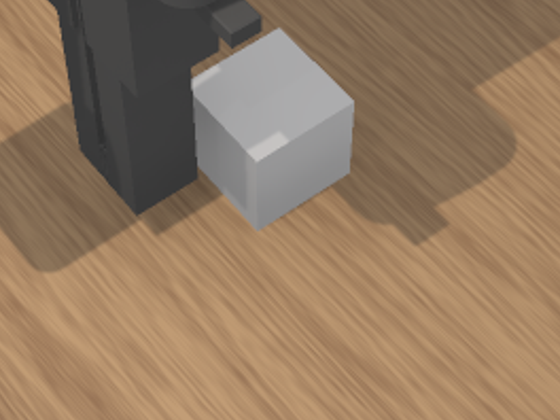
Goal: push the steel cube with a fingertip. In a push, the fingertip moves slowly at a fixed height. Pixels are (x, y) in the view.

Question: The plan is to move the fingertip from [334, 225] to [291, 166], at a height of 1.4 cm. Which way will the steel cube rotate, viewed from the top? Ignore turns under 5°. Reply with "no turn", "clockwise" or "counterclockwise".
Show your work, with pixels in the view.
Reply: In the view, it goes mostly up.
The center of mass is at [268, 129]. Projected to the push's height, it's at [268, 137].
The push's line passes through the center of mass.
Pushing up, through the center of mass, slides it with almost no turn.
Answer: no turn
